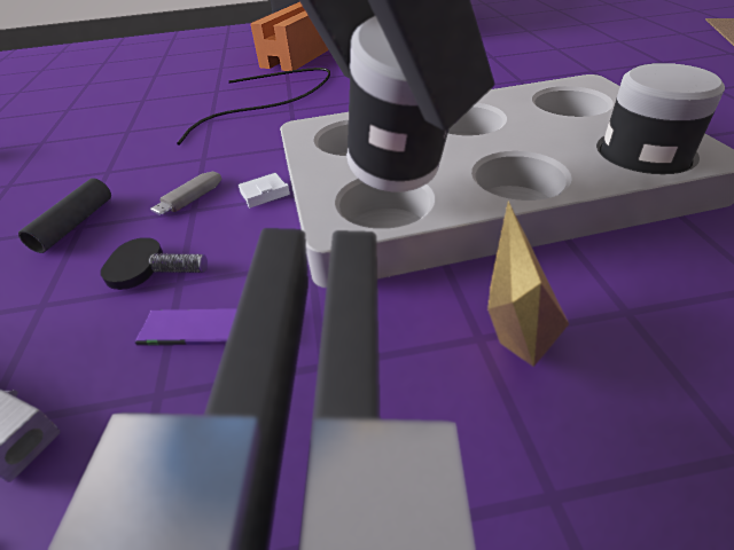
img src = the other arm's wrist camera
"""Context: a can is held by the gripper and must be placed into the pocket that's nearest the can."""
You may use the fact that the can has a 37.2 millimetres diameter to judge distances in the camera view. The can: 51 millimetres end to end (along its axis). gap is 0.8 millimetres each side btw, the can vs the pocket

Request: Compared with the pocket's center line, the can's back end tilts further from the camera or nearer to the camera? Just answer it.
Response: nearer
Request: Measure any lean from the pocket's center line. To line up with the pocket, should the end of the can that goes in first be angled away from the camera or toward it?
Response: toward
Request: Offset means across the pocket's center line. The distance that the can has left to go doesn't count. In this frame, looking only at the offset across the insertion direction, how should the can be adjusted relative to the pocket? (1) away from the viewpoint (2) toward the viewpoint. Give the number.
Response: 2
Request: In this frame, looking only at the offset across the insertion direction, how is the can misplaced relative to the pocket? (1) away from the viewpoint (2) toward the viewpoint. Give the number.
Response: 1
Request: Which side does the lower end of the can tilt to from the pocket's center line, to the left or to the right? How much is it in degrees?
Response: left, 7°
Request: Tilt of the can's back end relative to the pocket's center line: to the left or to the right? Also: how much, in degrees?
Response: right, 7°
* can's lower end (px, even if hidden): (392, 161)
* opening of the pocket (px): (384, 198)
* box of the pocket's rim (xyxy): [339, 175, 430, 225]
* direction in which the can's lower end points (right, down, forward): [-0.06, 0.54, 0.84]
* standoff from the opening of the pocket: 15.9 mm
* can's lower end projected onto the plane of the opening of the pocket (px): (393, 194)
